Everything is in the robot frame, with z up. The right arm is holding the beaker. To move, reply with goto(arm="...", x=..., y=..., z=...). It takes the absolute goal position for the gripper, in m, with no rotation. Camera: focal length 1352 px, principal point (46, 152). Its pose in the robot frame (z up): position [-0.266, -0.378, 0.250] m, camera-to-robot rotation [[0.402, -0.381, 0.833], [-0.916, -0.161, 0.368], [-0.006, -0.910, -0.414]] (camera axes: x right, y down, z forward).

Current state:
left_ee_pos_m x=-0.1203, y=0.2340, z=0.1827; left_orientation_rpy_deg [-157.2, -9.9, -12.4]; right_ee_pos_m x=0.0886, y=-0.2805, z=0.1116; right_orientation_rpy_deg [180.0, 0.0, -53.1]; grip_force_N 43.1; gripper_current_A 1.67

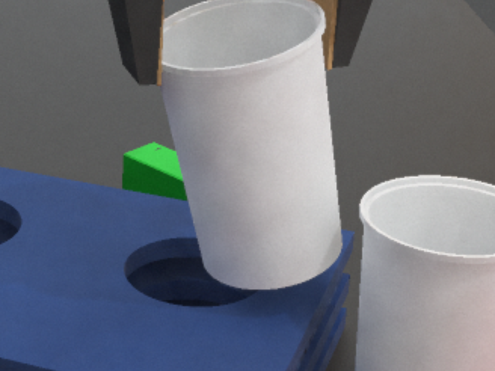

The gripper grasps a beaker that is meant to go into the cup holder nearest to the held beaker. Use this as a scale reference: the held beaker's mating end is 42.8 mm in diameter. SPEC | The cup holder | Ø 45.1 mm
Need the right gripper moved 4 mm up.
goto(arm="right", x=0.0886, y=-0.2805, z=0.1156)
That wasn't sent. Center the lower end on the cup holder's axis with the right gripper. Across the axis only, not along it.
goto(arm="right", x=0.0896, y=-0.2559, z=0.1116)
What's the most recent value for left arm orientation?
[-157.2, -9.9, -12.4]
